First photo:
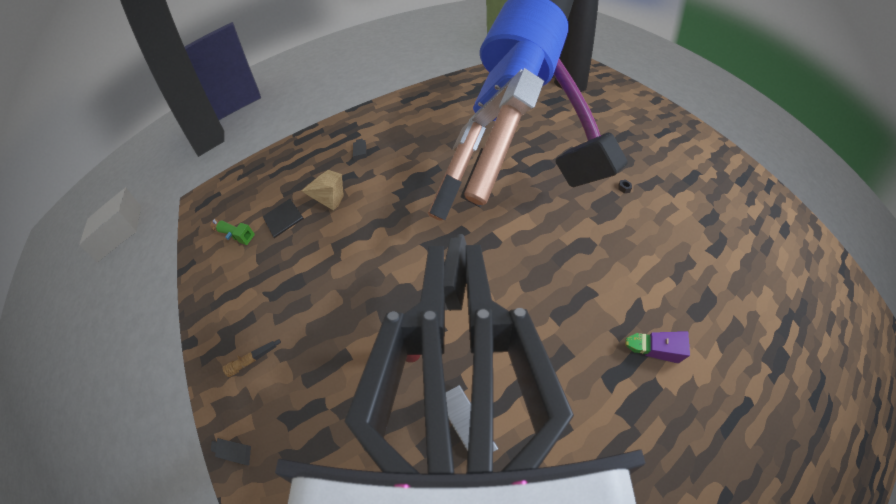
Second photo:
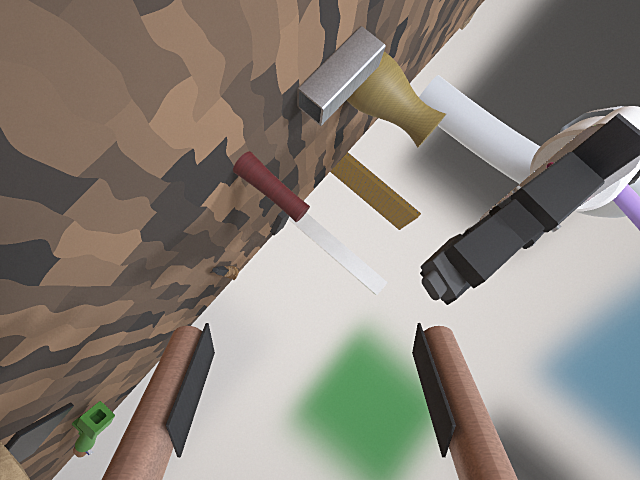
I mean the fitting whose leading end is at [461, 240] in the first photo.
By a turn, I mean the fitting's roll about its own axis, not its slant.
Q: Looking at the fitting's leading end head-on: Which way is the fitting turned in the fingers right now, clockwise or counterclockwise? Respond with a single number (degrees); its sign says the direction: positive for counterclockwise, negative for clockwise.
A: -13.2
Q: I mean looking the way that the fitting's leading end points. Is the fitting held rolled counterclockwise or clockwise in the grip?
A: counterclockwise
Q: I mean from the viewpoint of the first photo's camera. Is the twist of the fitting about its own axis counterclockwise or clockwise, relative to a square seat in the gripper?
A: counterclockwise
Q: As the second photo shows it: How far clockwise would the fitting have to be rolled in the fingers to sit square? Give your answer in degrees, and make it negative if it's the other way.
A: -13.2
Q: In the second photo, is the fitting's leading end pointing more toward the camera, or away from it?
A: toward
